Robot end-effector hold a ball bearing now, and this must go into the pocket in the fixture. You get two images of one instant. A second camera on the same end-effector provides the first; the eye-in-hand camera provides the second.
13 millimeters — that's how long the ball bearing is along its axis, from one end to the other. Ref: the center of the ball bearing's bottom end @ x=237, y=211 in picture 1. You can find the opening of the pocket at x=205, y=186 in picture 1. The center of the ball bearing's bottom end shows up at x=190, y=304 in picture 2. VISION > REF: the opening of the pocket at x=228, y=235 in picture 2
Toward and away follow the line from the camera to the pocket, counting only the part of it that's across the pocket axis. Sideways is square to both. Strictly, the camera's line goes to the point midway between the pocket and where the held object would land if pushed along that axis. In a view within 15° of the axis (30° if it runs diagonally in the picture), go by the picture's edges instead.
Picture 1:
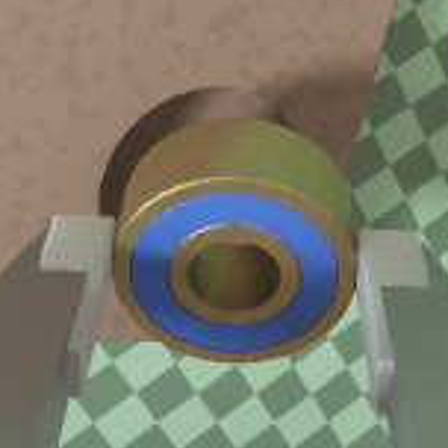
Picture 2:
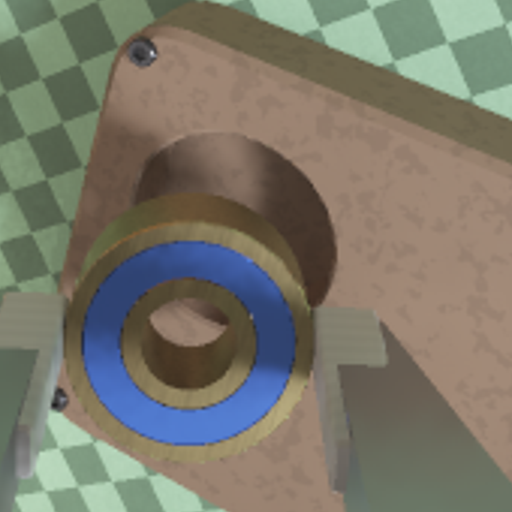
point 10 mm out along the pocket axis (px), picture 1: x=226, y=218
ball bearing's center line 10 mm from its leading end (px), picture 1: x=235, y=260
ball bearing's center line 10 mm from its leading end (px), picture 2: x=189, y=334
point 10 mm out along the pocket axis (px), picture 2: x=203, y=266
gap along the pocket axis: 14.6 mm
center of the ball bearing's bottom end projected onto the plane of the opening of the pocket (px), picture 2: x=227, y=256
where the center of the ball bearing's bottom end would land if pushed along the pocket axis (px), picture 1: x=205, y=165
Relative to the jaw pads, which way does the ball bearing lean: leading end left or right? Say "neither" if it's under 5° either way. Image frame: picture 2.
neither
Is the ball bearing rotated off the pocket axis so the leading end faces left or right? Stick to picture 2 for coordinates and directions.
left
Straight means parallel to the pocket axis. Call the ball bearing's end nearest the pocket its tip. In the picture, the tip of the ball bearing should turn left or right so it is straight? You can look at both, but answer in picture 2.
right
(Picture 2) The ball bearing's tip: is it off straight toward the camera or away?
Away, by 20.9°.
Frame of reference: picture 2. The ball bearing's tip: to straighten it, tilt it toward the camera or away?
Toward, by 20.9°.
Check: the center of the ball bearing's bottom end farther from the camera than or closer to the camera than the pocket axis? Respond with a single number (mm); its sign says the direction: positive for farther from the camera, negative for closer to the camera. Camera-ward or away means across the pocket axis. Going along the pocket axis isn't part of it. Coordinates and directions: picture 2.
3.2
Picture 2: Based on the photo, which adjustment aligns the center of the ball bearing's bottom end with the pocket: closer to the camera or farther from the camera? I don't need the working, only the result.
closer
